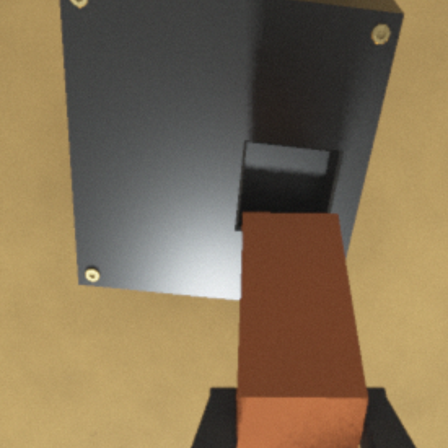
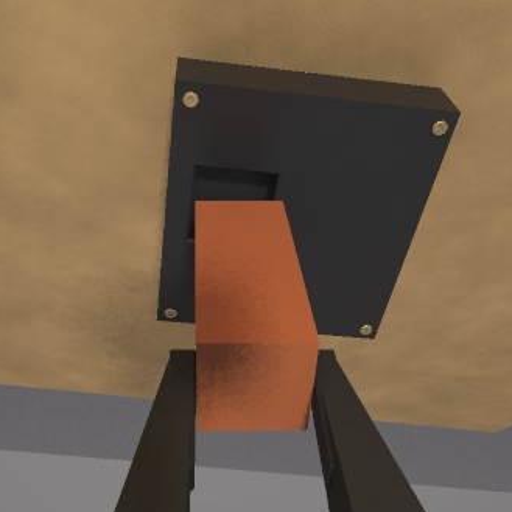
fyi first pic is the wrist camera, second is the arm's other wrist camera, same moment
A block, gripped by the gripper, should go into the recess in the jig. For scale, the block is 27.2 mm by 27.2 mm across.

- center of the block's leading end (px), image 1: x=288, y=253
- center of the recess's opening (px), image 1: x=286, y=192
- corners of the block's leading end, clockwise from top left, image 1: x=242, y=212, x=338, y=213, x=329, y=290, x=243, y=289
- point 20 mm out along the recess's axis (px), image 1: x=289, y=221
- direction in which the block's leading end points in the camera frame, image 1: [0.01, -0.70, 0.71]
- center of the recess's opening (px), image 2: x=232, y=209
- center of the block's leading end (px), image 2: x=237, y=239
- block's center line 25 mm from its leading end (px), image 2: x=242, y=280
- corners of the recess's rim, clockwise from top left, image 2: x=196, y=167, x=279, y=176, x=264, y=247, x=188, y=239
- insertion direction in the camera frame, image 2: [0.00, -0.66, 0.75]
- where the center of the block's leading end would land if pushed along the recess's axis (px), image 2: x=234, y=196
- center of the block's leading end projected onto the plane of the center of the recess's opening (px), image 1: x=284, y=207
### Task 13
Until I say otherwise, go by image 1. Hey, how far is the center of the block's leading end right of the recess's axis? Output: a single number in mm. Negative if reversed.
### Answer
-1
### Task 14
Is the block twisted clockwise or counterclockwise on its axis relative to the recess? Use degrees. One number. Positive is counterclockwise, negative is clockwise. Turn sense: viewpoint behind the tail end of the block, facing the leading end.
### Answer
6
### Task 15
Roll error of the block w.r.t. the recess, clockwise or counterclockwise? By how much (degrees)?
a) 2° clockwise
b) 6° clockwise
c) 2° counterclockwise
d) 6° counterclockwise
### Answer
d
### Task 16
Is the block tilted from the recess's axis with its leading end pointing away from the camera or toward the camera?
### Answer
toward
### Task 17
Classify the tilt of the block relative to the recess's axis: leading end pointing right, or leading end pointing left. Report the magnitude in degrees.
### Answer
right, 1°
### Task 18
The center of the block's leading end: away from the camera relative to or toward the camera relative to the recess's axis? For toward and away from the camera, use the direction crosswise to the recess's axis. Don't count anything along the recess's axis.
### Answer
away
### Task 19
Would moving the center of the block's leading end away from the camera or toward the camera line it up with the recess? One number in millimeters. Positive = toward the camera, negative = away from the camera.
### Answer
5
